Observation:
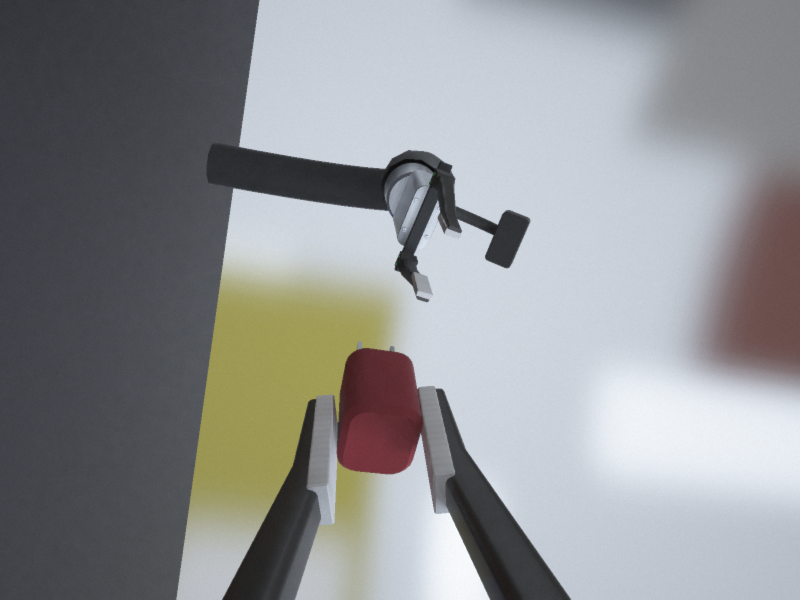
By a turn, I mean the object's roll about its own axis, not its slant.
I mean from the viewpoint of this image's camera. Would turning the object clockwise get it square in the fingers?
No

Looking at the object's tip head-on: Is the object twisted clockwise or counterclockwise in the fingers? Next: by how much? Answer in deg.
Counterclockwise, 15°
